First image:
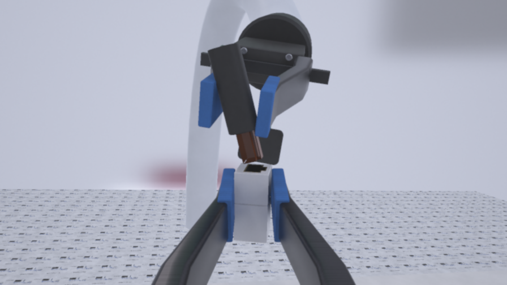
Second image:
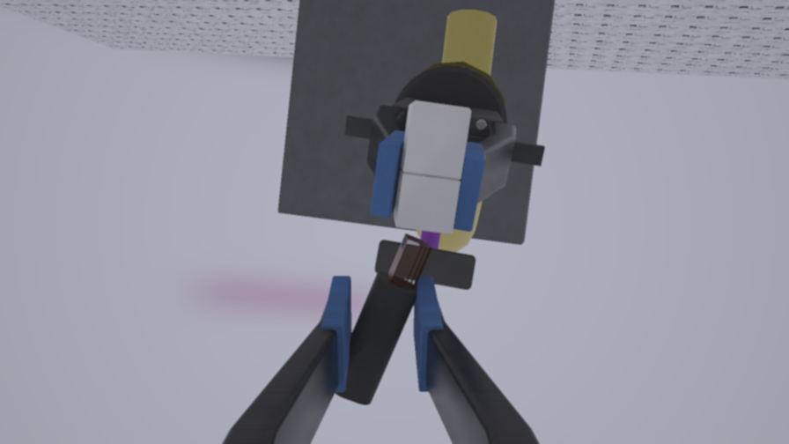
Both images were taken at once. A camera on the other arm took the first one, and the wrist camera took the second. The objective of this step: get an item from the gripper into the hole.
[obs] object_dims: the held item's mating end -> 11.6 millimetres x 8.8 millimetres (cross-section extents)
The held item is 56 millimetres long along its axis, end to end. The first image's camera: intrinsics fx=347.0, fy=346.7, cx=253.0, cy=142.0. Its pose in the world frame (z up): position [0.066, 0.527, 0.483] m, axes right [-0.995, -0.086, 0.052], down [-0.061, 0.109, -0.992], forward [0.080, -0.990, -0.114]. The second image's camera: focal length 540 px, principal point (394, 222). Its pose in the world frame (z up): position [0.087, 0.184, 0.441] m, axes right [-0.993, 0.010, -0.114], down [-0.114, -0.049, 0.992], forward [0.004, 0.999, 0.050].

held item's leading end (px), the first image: (251, 160)
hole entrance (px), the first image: (253, 168)
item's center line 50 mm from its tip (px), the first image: (226, 59)
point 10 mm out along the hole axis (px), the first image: (254, 149)
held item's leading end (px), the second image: (416, 239)
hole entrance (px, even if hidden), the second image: (421, 225)
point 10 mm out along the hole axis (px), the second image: (416, 256)
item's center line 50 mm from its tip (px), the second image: (357, 375)
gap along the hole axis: 5.6 mm
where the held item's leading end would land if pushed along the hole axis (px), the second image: (418, 223)
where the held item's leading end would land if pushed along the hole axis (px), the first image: (251, 170)
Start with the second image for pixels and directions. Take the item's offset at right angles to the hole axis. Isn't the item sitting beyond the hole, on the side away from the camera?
Yes
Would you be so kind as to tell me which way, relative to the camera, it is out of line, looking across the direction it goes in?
Away from the camera
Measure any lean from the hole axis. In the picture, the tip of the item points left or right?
right
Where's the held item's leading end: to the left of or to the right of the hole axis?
left
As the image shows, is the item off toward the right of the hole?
No
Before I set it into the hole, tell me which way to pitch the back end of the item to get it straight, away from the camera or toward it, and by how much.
Away from the camera by 3°
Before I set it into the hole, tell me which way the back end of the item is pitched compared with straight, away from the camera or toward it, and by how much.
Toward the camera by 3°
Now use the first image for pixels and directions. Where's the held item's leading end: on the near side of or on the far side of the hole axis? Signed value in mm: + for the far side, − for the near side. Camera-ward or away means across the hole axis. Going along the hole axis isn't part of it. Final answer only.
-4.3
